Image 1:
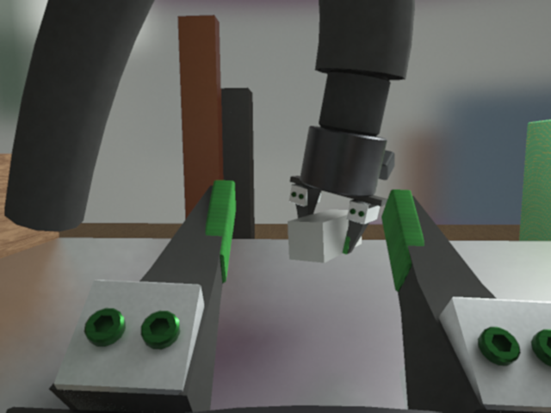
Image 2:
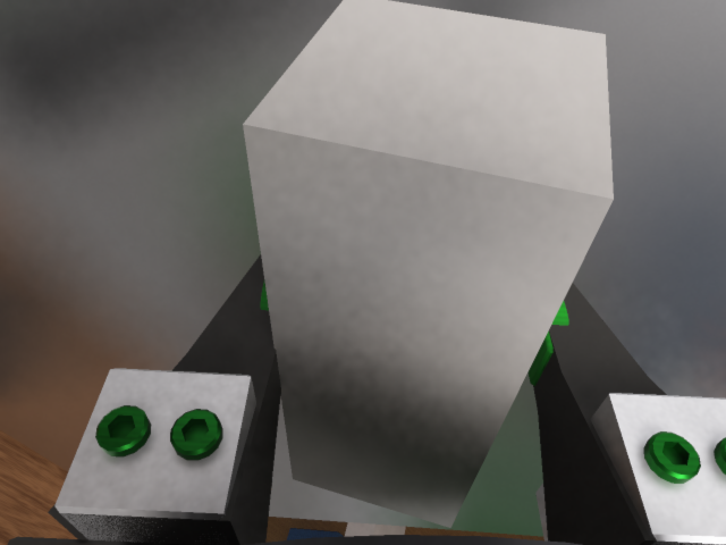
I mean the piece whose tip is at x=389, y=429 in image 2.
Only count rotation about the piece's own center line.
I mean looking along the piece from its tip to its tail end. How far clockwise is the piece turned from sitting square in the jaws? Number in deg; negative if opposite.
-14

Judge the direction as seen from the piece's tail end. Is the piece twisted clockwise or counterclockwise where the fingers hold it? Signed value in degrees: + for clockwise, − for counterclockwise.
14

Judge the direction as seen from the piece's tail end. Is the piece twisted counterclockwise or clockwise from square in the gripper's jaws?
clockwise

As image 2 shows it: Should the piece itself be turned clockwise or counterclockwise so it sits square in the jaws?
counterclockwise
